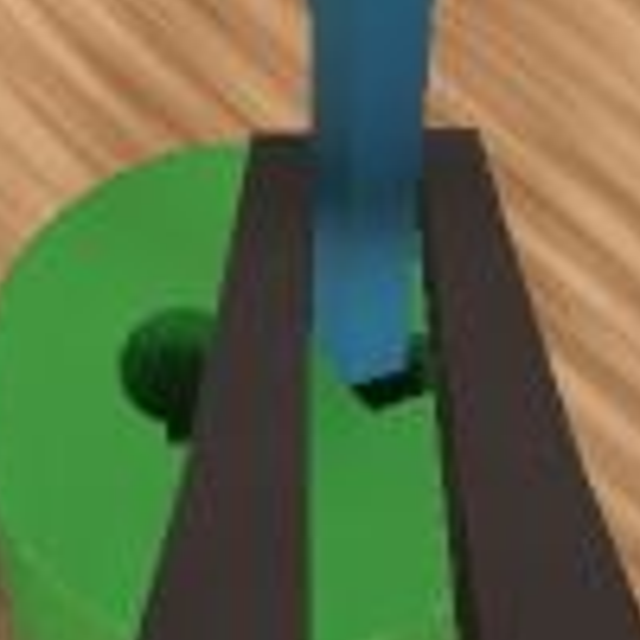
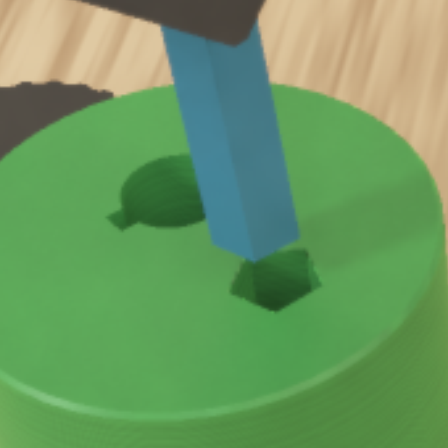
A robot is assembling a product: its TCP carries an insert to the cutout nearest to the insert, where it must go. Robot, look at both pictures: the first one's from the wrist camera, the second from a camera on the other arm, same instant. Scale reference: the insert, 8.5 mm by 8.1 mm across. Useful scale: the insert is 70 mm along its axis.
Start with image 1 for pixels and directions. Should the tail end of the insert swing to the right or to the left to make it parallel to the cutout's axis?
right
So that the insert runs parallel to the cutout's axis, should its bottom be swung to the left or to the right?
left
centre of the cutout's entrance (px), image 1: [385, 362]
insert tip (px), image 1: [363, 342]
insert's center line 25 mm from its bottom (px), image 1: [368, 208]
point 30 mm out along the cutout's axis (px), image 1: [409, 202]
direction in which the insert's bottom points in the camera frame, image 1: [0.00, 0.63, 0.78]
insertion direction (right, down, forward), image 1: [-0.04, 0.63, 0.78]
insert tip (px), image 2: [257, 234]
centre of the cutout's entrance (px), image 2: [275, 277]
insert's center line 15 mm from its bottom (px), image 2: [230, 107]
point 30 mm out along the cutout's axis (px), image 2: [229, 21]
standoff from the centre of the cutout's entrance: 4.2 mm
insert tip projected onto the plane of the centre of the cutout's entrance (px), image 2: [263, 265]
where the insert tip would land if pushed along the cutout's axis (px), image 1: [360, 362]
